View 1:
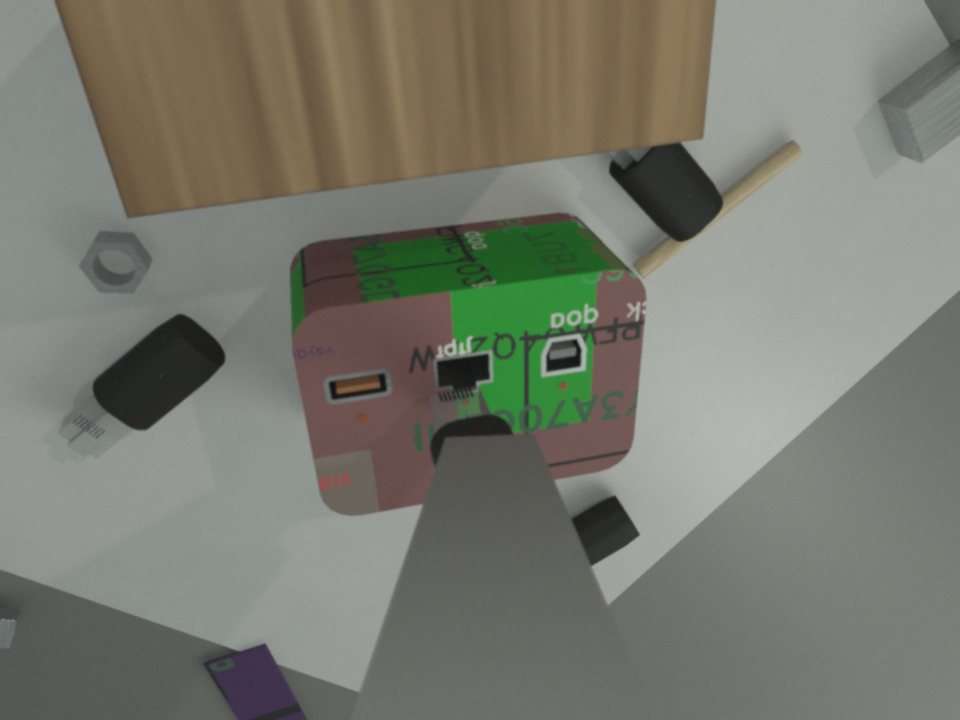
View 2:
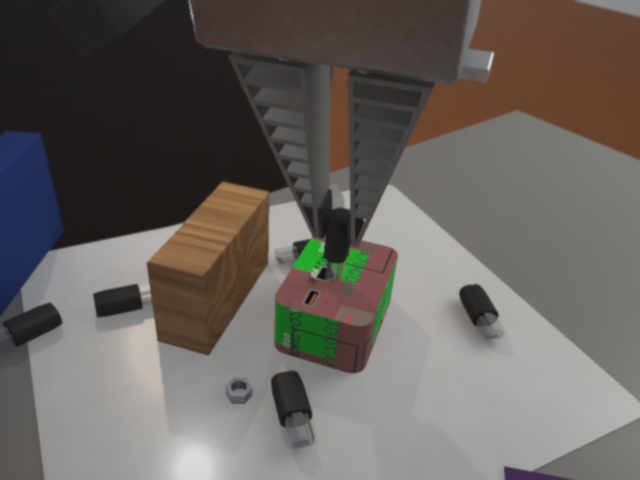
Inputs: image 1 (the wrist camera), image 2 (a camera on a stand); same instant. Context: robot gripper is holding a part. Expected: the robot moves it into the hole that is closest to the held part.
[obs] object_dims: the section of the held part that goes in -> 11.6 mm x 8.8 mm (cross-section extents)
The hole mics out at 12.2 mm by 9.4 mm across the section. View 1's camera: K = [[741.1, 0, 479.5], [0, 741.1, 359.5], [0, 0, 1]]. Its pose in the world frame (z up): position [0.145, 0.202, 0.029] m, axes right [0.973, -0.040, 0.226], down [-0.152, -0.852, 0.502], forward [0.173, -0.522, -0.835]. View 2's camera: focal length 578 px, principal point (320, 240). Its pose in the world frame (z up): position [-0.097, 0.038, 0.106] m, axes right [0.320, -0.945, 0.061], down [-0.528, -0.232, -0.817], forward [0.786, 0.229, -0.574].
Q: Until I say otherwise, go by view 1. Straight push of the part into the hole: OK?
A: No. Tilt the part's rear end 2° nearer to the camera, pivoting on its tip. Move the part 4.5 mm to the right and 5.1 mm nearer to the camera. Then push it straight in.
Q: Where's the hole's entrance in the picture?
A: (463, 370)
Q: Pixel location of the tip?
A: (454, 401)
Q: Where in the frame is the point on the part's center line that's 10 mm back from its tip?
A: (464, 427)
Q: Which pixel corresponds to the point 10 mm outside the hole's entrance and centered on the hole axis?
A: (473, 393)
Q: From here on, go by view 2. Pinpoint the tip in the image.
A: (333, 275)
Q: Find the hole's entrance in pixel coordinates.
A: (324, 273)
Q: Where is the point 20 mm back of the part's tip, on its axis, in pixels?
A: (337, 248)
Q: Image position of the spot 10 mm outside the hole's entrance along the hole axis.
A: (325, 260)
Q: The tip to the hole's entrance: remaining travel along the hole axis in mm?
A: 2.8 mm
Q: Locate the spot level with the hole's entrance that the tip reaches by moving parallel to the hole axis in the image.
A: (332, 279)
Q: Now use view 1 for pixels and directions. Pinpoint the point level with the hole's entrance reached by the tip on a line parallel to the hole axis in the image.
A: (451, 394)
